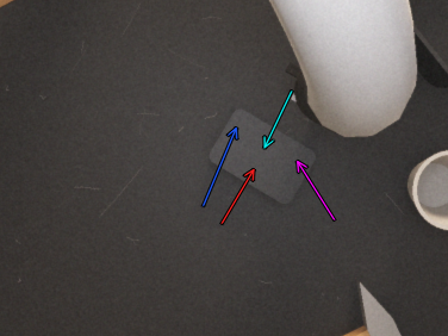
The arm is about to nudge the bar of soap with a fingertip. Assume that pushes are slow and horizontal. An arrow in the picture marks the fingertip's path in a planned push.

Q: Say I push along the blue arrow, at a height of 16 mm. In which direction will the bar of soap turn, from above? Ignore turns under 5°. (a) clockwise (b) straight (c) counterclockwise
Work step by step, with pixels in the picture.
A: The push goes from [203, 205] to [236, 128].
In the picture, it goes mostly up.
The center of mass is at [262, 156].
The push's line passes left of the center of mass.
Pushing up, left of the center of mass, turns it clockwise.
Answer: a
